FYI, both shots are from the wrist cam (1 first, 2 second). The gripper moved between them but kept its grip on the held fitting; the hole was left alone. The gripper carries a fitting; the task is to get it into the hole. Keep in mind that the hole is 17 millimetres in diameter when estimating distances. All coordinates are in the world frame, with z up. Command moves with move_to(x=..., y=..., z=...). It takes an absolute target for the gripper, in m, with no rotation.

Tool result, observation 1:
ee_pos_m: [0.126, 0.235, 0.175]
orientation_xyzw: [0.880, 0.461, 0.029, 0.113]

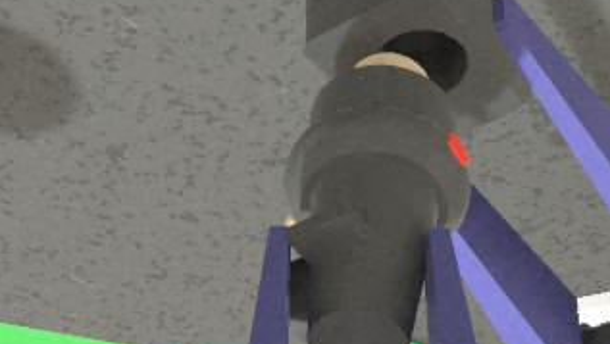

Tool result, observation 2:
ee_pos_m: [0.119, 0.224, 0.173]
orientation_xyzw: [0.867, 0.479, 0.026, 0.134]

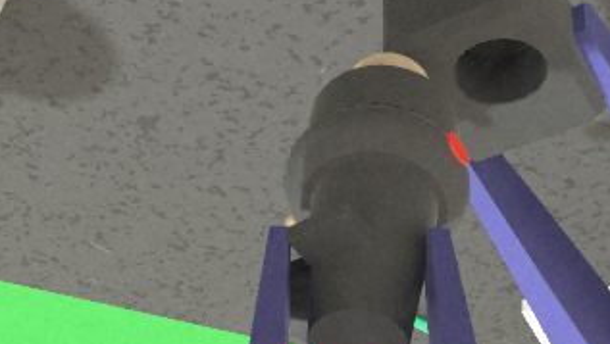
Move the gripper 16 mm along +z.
move_to(x=0.119, y=0.224, z=0.189)
